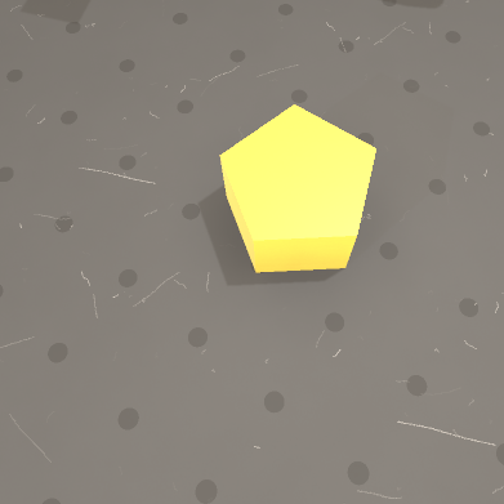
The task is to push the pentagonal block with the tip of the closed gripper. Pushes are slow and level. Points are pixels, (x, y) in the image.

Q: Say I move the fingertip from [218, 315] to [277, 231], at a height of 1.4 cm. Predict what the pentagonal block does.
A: It slides along with almost no turn.
